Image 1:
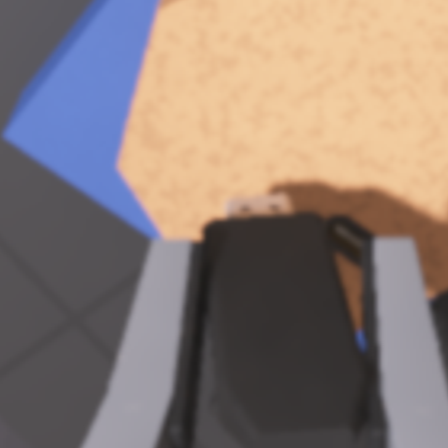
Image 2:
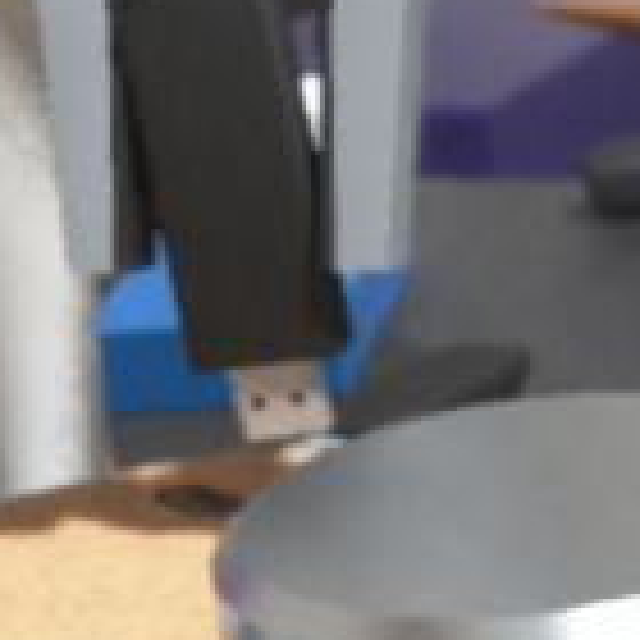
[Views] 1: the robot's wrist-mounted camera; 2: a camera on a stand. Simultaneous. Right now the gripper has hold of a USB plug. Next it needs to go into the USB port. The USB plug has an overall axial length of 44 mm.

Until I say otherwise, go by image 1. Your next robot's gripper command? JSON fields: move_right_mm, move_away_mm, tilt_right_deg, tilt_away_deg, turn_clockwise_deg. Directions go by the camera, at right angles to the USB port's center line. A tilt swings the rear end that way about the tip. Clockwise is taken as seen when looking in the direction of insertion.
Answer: {"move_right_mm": 12.1, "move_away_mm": 12.9, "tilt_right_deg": -4, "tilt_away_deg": -4, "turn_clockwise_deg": 40}
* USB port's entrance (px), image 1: [355, 243]
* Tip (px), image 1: [257, 203]
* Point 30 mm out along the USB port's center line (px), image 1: [380, 371]
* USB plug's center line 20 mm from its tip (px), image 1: [274, 294]
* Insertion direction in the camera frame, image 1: [-0.01, -0.34, 0.94]
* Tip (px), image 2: [288, 433]
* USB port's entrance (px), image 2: [198, 500]
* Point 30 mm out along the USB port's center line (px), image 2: [150, 199]
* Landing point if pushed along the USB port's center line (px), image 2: [305, 541]
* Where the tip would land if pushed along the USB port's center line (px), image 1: [256, 168]
